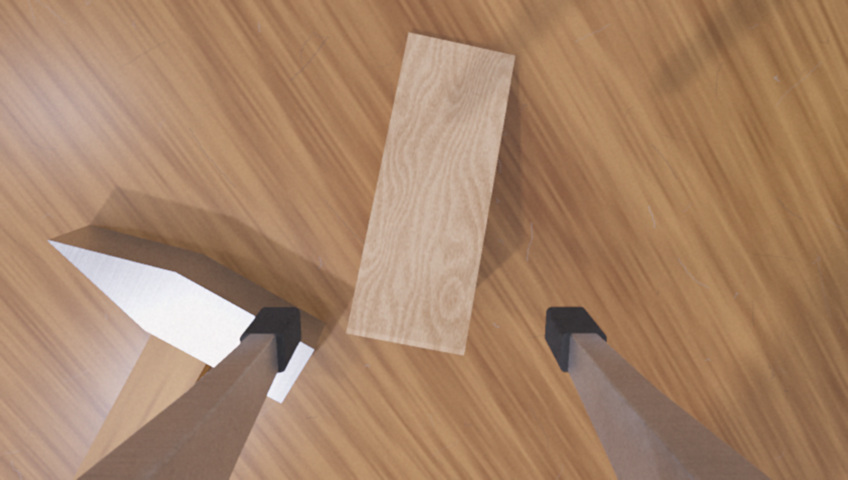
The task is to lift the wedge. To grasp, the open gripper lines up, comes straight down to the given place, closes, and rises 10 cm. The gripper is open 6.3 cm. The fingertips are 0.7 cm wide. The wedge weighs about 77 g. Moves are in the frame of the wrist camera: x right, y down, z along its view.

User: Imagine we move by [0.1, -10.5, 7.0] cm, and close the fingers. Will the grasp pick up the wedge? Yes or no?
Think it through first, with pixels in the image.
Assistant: Open fingertips: [344, 24] and [507, 24]
Their height above the table: 0.9 cm
Way in: clear.
Between the pads: nothing. They close 0.6 cm short of it.
Answer: No

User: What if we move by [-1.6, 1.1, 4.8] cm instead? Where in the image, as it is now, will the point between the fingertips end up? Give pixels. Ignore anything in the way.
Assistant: [377, 336]

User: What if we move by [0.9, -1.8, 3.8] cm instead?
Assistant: [449, 251]
